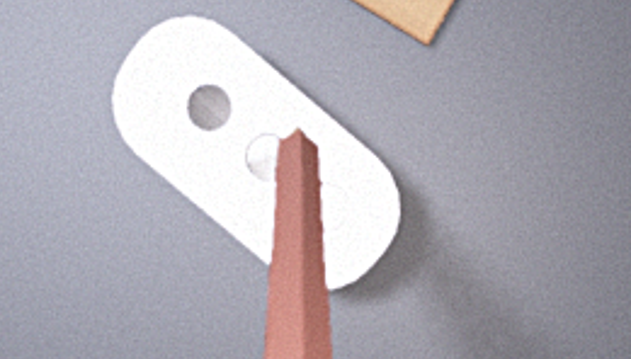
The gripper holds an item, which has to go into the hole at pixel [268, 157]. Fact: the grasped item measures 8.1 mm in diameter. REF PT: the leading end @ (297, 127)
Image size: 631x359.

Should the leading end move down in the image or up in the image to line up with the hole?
Down

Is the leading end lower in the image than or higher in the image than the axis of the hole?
Higher

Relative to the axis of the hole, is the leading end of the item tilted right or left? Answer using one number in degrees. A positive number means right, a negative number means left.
-4

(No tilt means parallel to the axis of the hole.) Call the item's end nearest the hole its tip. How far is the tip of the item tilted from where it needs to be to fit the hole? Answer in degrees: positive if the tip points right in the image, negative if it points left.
-4°

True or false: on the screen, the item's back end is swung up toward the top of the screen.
False
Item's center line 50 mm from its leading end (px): (297, 211)
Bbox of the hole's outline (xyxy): [246, 134, 290, 180]
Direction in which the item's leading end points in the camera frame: [0.00, -0.50, 0.86]

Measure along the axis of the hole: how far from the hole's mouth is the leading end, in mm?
Hard to tell from nearly end-on: probably 11 to 38 mm. A side view would settle it.
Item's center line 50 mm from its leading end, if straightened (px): (268, 99)
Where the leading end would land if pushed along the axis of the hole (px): (303, 133)
